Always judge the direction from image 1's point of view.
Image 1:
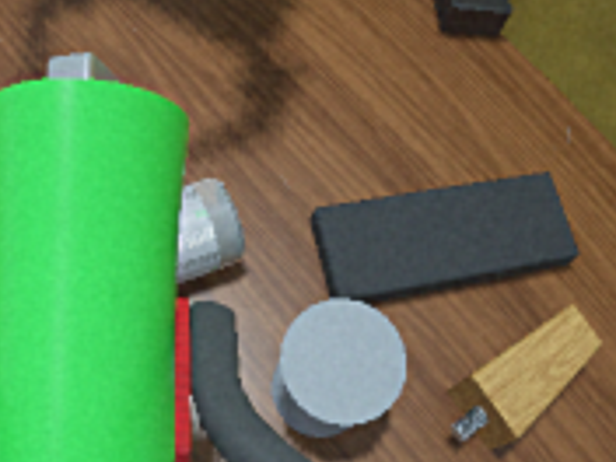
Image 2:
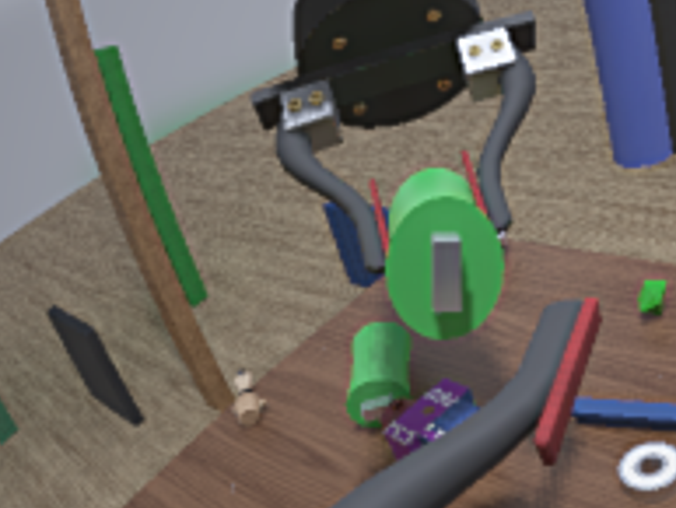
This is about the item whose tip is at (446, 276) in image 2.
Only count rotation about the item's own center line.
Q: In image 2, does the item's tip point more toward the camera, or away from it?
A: Toward

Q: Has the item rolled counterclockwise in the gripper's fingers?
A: Yes
